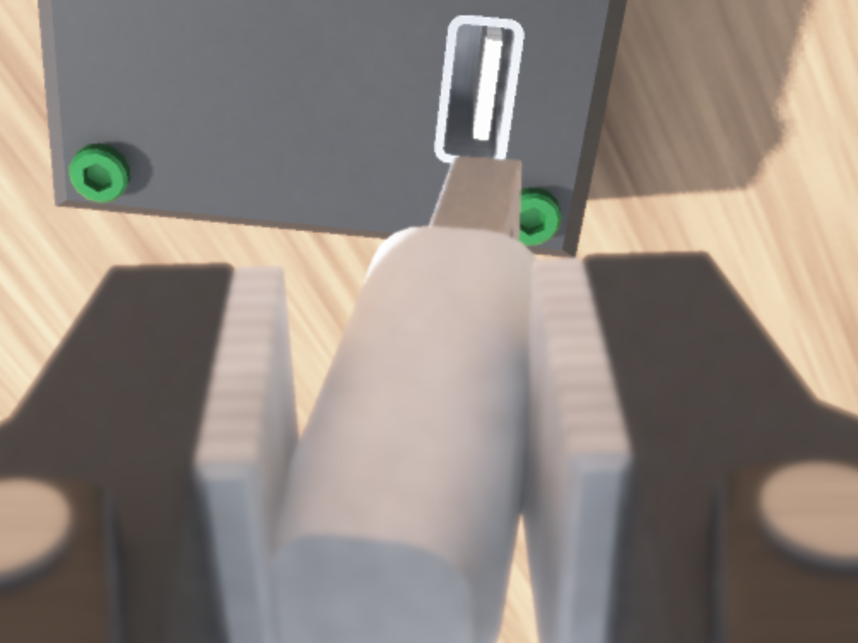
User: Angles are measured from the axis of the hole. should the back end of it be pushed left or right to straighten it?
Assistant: right
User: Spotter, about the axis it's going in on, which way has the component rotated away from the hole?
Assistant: Counterclockwise
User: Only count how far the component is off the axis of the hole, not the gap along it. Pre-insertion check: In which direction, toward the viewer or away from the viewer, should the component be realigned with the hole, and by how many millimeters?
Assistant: Away from the viewer, 4.2 mm
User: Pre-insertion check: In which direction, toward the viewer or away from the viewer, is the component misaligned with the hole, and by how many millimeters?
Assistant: Toward the viewer, 4.2 mm
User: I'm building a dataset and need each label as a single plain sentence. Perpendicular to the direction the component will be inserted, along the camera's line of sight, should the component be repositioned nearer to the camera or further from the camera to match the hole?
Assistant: It should be repositioned further from the camera.
